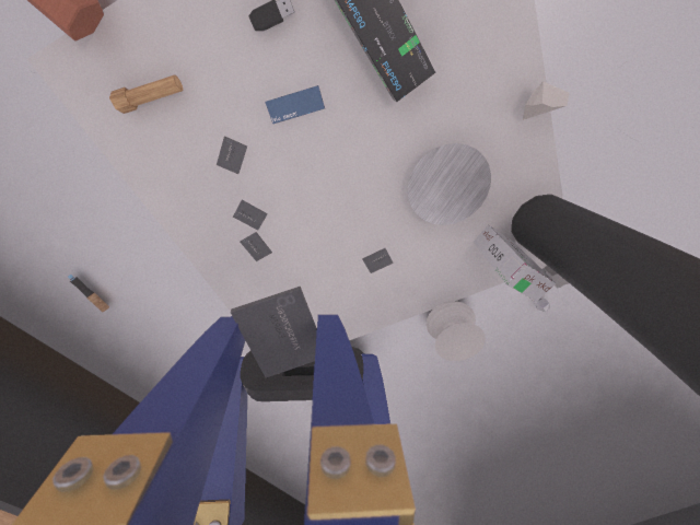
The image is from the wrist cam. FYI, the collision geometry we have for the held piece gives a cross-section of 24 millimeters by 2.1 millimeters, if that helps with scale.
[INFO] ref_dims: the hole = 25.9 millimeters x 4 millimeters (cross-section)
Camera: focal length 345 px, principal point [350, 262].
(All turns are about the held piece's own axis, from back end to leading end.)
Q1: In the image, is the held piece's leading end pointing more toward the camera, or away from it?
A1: away
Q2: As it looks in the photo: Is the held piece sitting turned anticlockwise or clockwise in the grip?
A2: anticlockwise
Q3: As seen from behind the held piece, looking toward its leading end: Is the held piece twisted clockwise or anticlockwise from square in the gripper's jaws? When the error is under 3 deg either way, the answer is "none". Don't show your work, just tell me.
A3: anticlockwise
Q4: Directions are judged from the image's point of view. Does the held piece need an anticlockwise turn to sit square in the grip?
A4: no
